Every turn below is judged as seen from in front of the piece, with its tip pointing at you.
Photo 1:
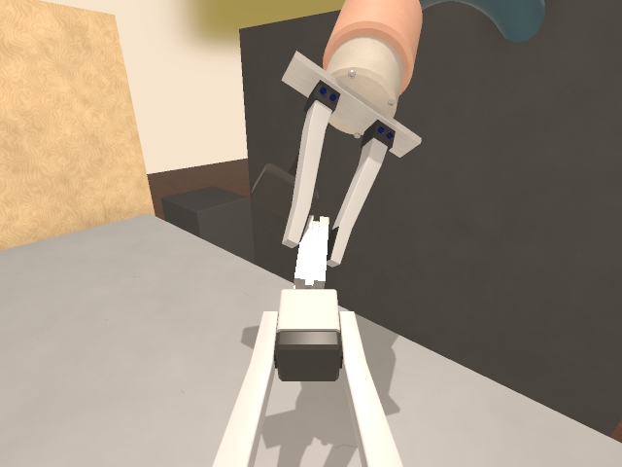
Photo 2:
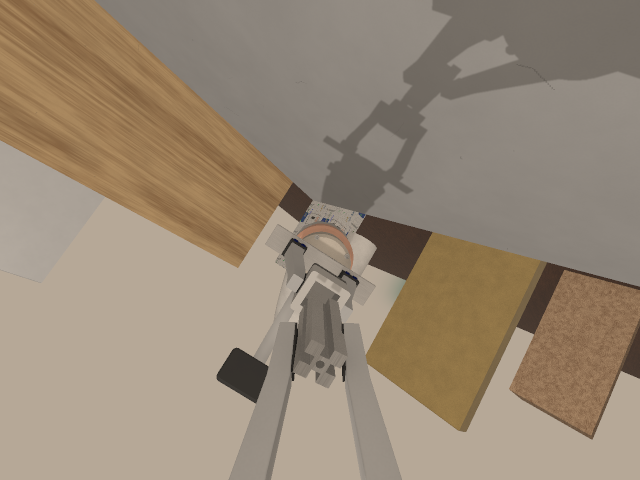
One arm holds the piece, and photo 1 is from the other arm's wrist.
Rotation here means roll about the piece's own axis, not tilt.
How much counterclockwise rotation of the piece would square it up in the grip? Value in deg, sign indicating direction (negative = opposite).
-27.3

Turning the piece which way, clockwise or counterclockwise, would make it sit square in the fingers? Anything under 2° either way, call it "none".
Clockwise
